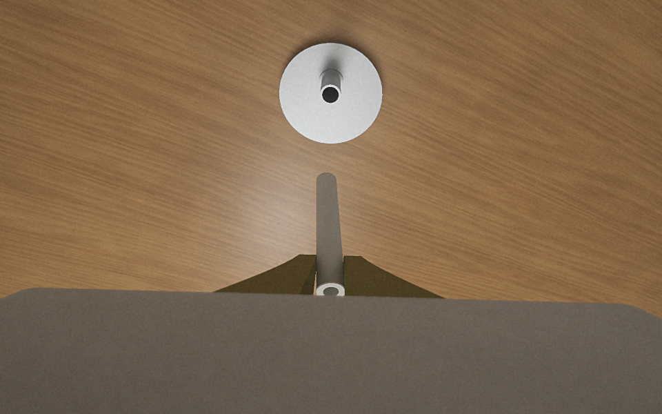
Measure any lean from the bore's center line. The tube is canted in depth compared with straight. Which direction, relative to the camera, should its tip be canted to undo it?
Toward the camera

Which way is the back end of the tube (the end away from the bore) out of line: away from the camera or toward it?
Toward it

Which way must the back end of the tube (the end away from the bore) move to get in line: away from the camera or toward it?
Away from the camera

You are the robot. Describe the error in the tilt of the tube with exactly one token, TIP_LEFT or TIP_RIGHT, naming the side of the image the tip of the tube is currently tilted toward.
TIP_LEFT

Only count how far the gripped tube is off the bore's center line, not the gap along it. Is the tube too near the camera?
No

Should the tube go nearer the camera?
Yes

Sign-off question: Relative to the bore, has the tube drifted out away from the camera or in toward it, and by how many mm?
Out away from the camera, 11.0 mm
